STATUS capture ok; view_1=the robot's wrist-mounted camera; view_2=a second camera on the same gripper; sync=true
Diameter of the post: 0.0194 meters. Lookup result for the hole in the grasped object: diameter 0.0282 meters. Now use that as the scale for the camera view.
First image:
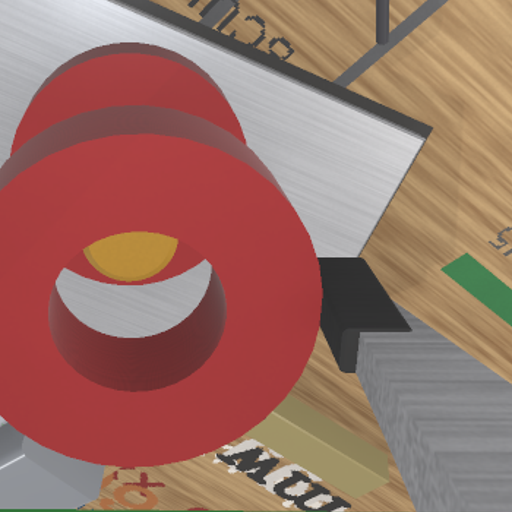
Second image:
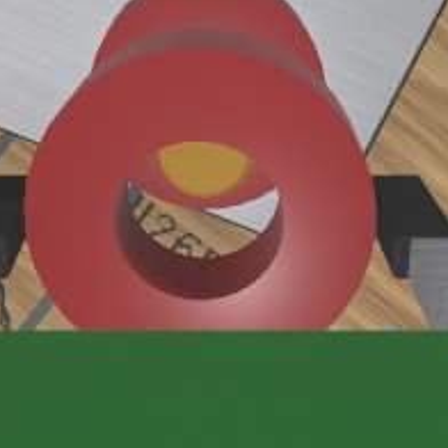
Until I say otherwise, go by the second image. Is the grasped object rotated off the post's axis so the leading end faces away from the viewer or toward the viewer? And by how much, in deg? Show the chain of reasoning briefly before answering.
If it were straight, the grasped object would be seen about 20° from end-on
It's seen about 19° from end-on
Its tail end leans 20 - 19 = 1° toward the viewer, so its leading end points away from the viewer
=> Away, 1 degree
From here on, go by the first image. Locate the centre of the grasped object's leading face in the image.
(132, 267)
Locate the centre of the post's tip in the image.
(129, 239)
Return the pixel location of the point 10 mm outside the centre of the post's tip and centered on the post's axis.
(129, 257)
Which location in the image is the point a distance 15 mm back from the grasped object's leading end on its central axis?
(136, 305)
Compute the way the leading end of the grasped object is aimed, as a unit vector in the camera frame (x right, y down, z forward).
[-0.02, -0.41, 0.91]
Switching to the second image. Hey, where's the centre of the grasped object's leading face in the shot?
(203, 186)
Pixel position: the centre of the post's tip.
(206, 155)
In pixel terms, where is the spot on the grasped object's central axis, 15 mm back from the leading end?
(199, 215)
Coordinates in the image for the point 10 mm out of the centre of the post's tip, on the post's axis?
(206, 171)
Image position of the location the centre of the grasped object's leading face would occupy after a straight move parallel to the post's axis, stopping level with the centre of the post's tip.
(203, 158)
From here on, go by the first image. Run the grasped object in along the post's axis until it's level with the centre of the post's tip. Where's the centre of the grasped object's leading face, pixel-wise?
(132, 235)
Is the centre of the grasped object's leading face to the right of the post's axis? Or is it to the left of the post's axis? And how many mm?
Right, 0.6 mm
